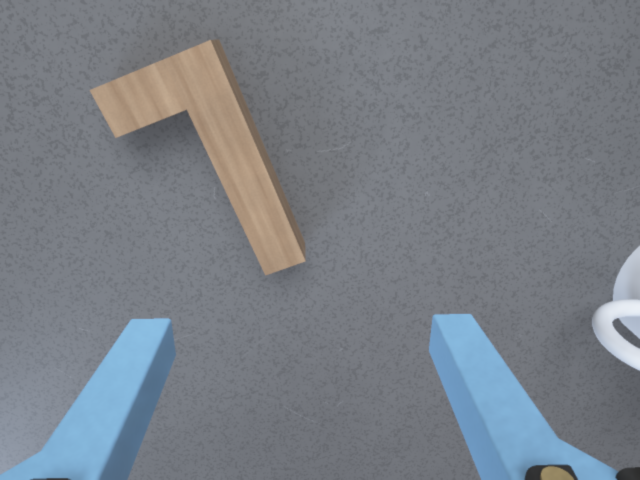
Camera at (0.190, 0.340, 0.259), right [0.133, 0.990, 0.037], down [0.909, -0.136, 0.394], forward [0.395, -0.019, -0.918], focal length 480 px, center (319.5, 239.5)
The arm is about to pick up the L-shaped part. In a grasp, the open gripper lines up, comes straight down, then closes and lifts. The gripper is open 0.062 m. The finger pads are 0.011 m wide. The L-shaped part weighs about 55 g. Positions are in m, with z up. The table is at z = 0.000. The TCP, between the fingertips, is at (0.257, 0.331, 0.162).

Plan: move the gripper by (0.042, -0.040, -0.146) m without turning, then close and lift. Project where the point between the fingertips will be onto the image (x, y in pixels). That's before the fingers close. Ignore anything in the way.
(241, 256)

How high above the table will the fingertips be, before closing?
0.015 m

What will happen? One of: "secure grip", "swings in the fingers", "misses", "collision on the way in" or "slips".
collision on the way in

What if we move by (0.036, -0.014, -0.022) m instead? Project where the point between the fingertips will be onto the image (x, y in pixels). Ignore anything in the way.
(277, 397)

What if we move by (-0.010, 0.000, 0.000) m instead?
(297, 300)

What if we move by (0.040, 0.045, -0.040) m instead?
(446, 347)

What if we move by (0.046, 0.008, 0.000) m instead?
(356, 467)

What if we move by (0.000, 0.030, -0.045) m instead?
(392, 244)

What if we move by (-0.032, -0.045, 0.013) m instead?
(45, 265)

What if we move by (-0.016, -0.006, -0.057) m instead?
(277, 201)

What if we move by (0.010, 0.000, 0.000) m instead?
(309, 368)
